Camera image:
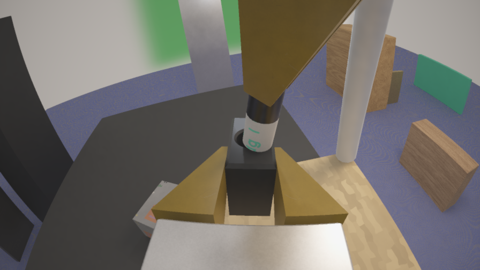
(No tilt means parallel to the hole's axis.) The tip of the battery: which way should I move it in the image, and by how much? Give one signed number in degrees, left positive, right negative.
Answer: -6°
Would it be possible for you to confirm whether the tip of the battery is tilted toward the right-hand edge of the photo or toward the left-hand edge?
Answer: It is tilted toward the left-hand edge.
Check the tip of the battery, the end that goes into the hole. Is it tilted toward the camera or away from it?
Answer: Away from it
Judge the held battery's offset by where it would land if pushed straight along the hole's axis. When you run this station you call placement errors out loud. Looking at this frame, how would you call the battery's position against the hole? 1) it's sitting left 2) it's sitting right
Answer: 2
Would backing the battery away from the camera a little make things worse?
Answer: No
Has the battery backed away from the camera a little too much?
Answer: No
